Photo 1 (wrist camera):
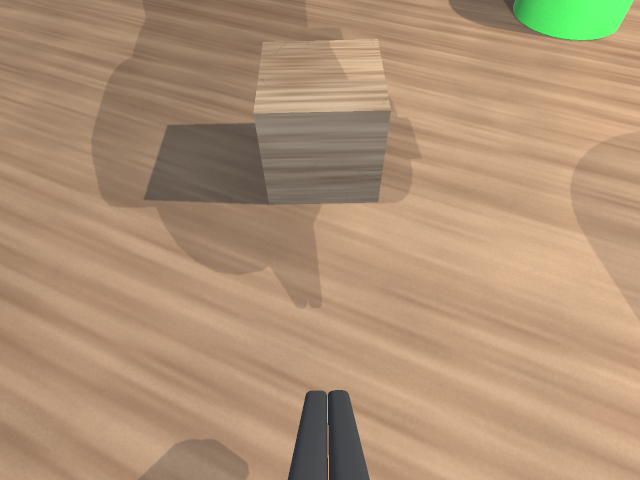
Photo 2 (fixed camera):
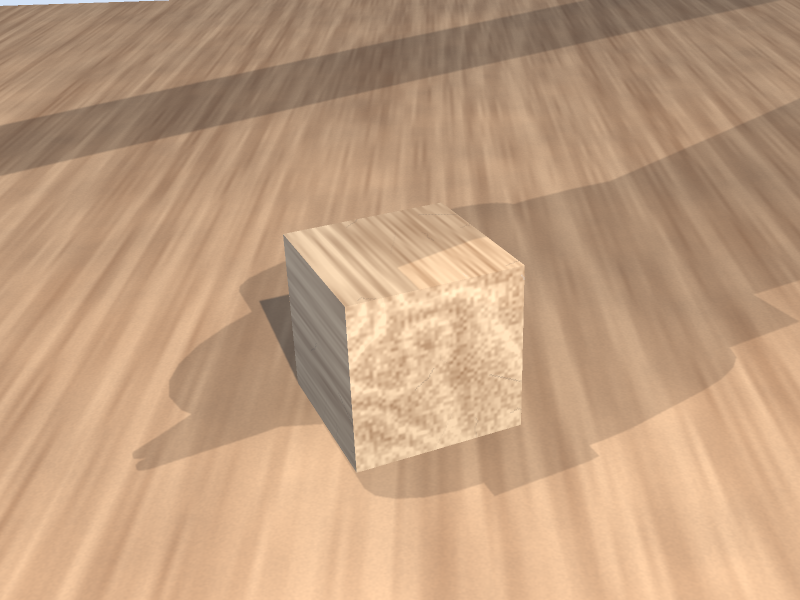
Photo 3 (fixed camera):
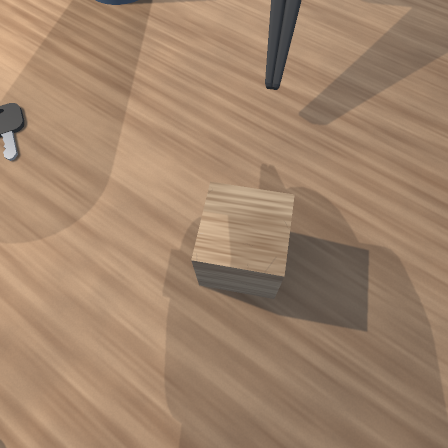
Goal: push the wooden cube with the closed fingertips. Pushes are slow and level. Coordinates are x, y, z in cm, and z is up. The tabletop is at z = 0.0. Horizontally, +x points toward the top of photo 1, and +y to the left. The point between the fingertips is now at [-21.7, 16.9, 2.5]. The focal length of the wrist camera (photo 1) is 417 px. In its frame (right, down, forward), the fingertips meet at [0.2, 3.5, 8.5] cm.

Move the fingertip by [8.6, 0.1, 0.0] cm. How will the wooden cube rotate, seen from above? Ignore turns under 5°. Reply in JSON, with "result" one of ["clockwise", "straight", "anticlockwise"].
{"result": "straight"}

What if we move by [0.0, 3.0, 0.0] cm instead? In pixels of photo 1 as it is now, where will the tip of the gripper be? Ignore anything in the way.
[183, 413]
